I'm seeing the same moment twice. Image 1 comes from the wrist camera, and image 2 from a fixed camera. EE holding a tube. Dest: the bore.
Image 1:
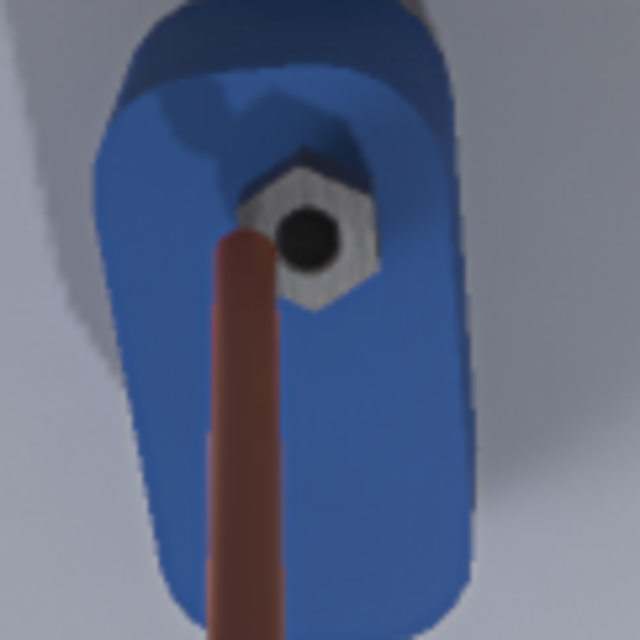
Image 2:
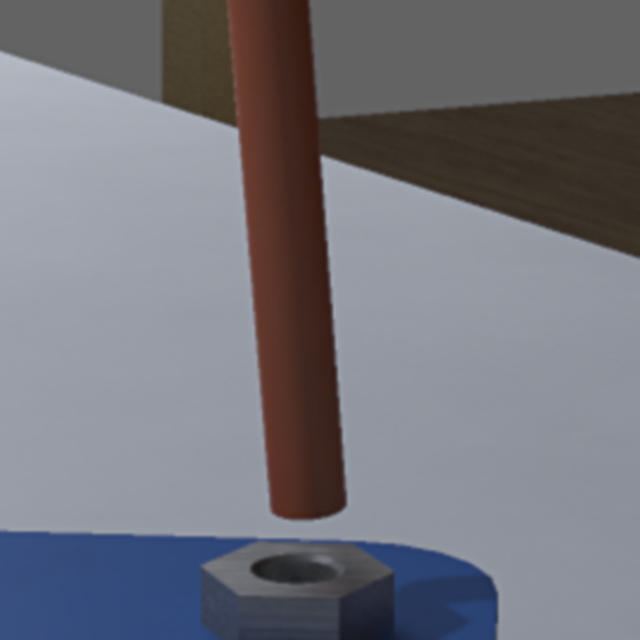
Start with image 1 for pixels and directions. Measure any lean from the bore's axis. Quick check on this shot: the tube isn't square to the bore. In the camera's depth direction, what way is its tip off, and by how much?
Toward the camera, 2°
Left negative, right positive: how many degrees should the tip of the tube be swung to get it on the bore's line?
6°
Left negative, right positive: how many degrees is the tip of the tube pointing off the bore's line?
-6°
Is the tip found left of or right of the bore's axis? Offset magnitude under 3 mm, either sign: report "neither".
left
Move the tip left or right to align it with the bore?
right
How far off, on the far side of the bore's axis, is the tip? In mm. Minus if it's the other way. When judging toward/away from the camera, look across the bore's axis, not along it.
1
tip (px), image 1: (245, 257)
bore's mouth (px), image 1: (307, 240)
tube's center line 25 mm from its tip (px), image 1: (245, 402)
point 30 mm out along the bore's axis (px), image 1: (279, 397)
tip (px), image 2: (308, 505)
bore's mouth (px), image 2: (297, 568)
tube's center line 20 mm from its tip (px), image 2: (289, 260)
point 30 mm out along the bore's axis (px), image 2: (297, 179)
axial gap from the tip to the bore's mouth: 3 mm
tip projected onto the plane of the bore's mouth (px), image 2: (308, 545)
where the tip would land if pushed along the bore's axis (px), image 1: (249, 241)
